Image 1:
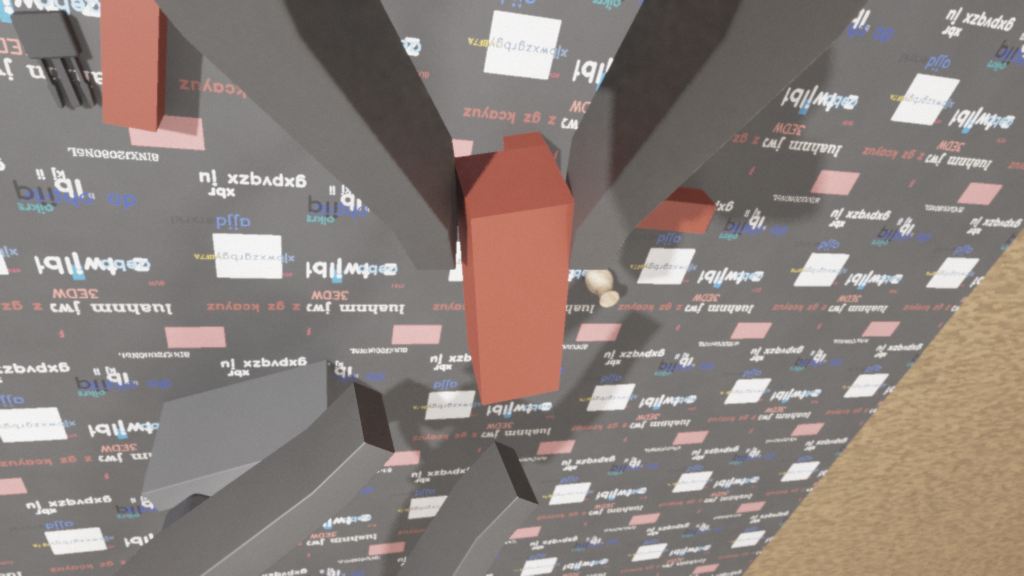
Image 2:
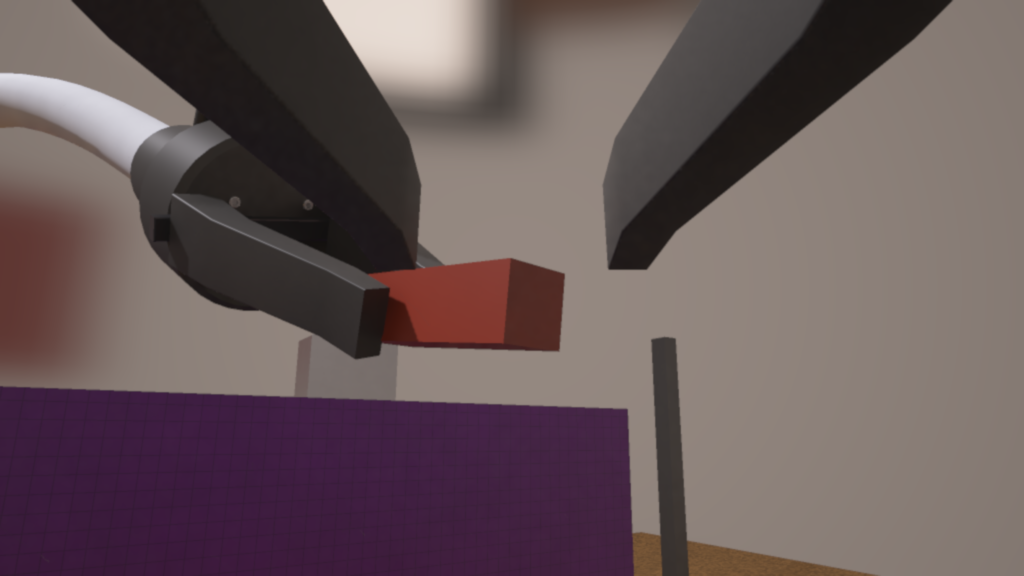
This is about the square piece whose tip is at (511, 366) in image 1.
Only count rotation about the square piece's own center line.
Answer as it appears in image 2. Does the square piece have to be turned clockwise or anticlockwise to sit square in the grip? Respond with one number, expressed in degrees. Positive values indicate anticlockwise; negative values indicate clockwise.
13
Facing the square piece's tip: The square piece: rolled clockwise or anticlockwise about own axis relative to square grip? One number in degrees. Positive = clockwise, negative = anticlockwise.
13
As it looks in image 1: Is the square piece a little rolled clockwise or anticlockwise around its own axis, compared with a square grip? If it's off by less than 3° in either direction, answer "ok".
Anticlockwise
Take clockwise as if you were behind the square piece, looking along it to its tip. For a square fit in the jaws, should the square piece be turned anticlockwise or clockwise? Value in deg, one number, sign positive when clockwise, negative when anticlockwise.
13
